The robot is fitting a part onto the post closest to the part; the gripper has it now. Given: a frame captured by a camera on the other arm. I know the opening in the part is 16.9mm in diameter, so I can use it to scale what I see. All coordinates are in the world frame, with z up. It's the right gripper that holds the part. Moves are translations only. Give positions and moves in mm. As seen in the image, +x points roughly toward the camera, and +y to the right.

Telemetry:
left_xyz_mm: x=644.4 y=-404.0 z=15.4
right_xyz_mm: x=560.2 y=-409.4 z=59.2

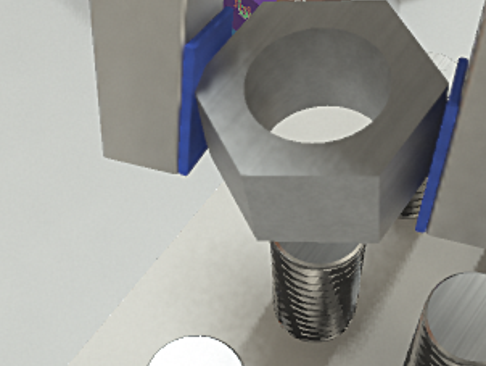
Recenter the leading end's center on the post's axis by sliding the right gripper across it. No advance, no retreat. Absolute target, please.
x=555.5 y=-409.8 z=59.2

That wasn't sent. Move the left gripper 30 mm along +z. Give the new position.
x=644.4 y=-404.0 z=45.4
